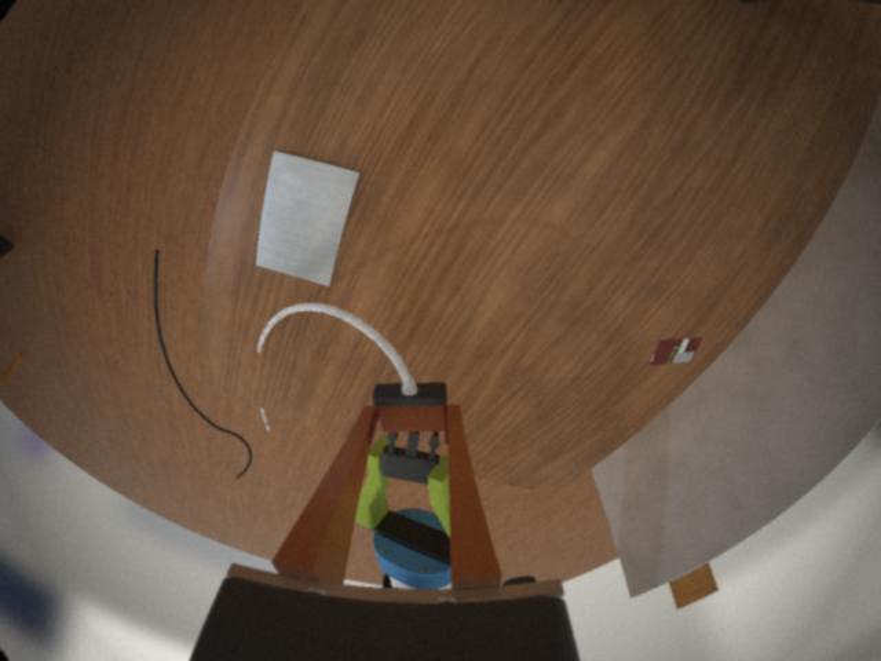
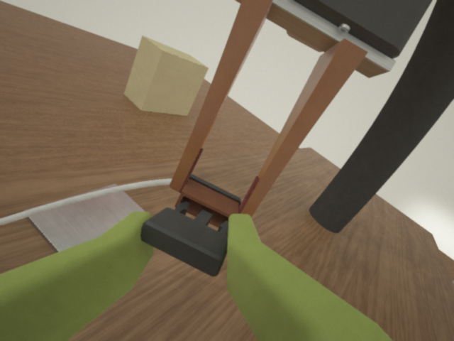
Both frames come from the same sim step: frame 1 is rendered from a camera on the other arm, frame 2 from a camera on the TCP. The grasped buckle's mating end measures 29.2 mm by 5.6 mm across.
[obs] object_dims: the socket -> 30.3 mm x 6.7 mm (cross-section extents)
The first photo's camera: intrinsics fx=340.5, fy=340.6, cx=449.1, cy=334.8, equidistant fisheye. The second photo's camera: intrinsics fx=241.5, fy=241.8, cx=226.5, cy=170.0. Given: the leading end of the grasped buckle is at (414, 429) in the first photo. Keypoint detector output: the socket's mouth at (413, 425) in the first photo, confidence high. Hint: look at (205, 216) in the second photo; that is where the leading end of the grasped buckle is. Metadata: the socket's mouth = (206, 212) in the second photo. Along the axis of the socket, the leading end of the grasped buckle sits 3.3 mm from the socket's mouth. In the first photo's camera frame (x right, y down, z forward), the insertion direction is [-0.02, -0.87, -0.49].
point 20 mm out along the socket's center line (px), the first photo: (416, 449)
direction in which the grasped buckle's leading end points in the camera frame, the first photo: [0.16, -0.91, -0.38]
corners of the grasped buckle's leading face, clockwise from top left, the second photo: (185, 201), (230, 222), (226, 232), (181, 210)
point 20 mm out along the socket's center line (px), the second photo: (200, 234)
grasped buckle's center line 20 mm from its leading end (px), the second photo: (194, 230)
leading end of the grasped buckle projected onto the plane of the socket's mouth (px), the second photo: (206, 213)
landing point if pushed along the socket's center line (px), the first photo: (414, 424)
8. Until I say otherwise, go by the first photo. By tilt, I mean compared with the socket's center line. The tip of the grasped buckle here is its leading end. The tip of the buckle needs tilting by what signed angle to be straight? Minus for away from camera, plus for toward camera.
+5°
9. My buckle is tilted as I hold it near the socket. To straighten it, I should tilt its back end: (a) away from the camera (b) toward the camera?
a
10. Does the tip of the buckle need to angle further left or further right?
Further left
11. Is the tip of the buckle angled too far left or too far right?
Too far right
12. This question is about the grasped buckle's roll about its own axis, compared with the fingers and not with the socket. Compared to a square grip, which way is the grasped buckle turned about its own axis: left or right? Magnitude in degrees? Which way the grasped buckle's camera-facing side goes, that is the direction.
22° right
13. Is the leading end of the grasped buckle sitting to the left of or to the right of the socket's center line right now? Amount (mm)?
0.3 mm right
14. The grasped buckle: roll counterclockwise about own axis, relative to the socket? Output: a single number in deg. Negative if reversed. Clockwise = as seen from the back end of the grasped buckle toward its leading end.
5
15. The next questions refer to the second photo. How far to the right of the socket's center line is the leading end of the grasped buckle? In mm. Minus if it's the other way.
0.2
